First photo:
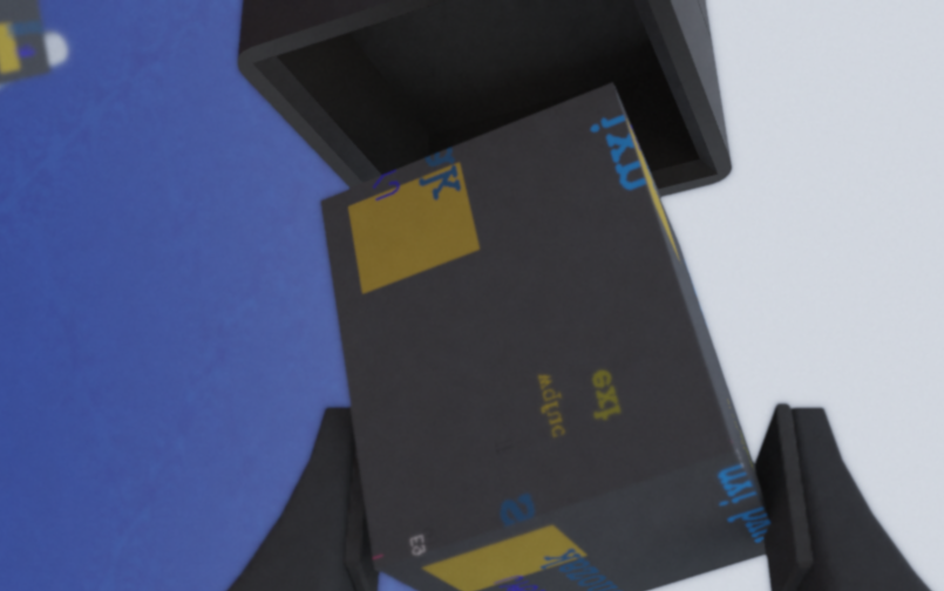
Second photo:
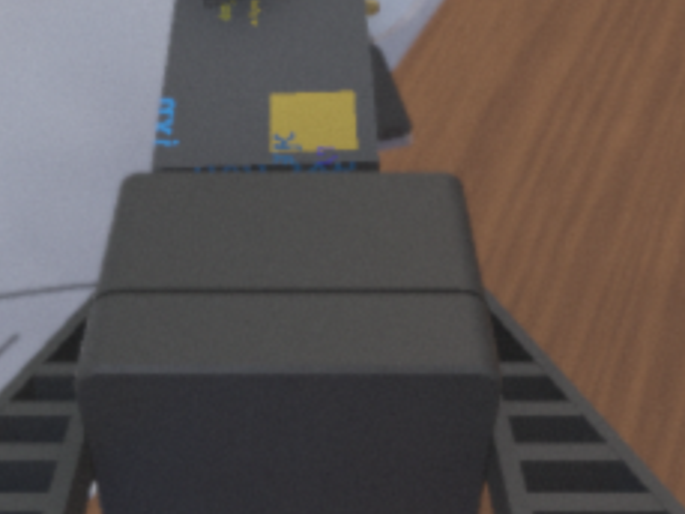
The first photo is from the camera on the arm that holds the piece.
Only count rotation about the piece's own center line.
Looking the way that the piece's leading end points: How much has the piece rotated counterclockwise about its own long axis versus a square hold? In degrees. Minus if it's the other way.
18.8
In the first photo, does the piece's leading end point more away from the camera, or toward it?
away
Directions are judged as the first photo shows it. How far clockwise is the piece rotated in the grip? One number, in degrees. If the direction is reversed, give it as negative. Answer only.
-18.8
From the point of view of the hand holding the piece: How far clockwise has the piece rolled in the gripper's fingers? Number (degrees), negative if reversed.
-18.8
